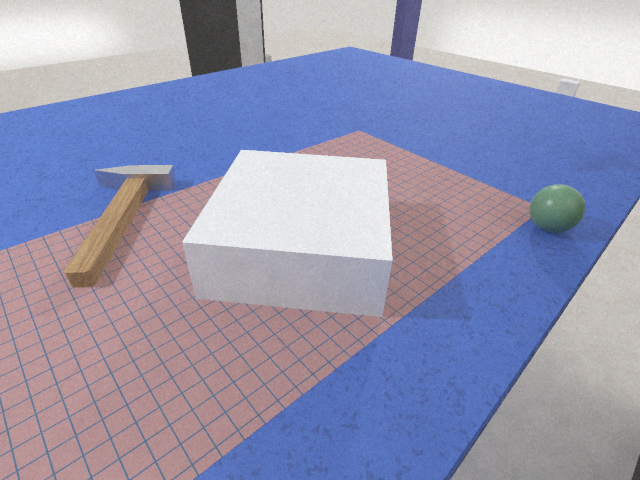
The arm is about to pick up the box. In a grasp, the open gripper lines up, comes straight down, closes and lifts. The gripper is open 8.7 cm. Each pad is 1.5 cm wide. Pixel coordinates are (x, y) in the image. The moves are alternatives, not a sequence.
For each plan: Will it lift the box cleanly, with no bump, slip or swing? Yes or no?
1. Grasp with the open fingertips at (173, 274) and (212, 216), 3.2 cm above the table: No
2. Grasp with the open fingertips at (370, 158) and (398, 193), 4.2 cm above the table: No
